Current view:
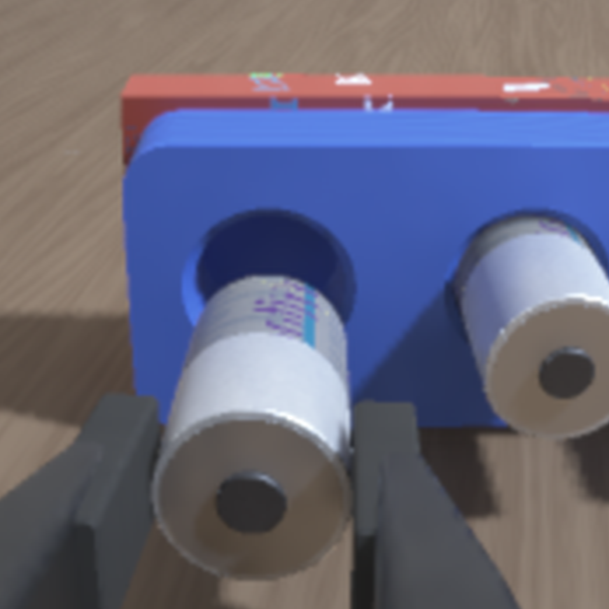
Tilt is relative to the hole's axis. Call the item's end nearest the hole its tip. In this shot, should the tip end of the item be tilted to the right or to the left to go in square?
It should be tilted to the left.

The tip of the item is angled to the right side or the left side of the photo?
It is angled to the right side.

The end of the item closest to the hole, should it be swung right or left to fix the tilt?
It should be swung left.

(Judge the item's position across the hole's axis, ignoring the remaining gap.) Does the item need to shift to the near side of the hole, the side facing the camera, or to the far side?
near

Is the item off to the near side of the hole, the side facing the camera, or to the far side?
far

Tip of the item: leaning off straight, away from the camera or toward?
Away

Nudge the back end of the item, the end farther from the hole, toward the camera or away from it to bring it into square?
Away from it

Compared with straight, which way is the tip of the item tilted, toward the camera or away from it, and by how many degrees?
Away from the camera, 5°
